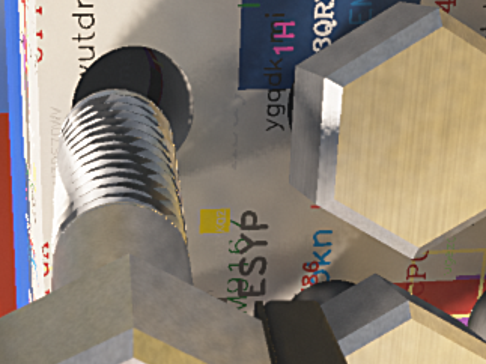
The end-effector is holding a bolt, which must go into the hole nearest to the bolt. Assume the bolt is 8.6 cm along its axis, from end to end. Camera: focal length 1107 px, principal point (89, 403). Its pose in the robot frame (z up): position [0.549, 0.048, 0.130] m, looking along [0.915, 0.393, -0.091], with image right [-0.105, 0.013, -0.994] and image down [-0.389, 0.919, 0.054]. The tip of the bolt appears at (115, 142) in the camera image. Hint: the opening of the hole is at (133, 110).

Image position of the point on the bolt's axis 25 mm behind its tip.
(118, 211)
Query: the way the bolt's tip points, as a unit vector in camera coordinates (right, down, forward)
[0.00, -0.61, 0.79]
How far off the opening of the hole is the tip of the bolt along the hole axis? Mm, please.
Unclear when looking along the axis: roughly 0 to 7 mm. A look from the side would help.
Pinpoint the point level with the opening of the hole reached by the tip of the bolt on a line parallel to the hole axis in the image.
(113, 139)
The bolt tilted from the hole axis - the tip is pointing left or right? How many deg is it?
right, 6°
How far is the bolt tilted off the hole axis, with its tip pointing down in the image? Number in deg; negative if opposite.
-15
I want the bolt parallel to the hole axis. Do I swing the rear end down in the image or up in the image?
up
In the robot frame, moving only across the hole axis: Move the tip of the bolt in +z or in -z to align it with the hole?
-z
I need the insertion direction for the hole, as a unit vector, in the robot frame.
[1.00, 0.00, 0.00]
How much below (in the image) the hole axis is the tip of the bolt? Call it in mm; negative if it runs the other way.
4.9
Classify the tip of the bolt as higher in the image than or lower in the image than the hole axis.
lower
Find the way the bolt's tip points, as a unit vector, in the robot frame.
[0.96, -0.25, -0.11]
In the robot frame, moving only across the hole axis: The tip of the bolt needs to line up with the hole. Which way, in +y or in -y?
-y
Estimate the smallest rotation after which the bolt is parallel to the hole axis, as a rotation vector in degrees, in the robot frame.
[0, -6, 14]
